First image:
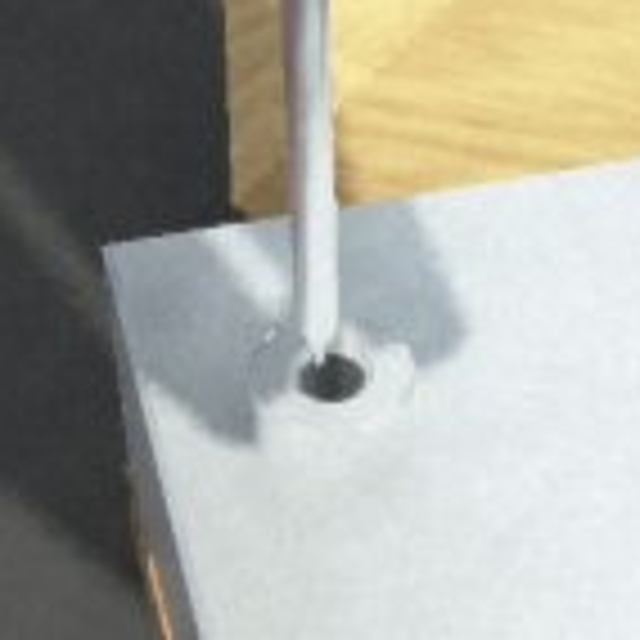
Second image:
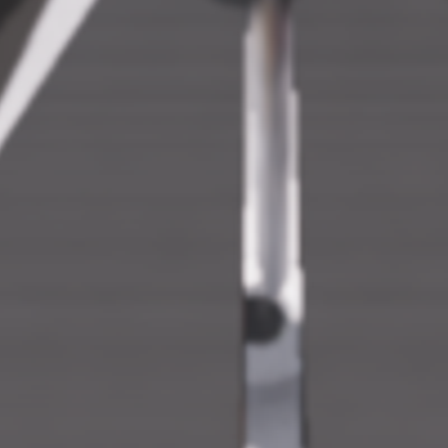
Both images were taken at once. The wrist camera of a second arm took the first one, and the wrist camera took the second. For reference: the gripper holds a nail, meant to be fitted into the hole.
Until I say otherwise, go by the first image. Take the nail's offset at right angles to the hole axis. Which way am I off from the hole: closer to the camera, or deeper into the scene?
Closer to the camera.
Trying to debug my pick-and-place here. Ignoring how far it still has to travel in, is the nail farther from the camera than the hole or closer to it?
Closer
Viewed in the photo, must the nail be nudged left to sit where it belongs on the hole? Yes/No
No
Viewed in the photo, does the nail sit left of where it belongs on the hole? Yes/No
Yes
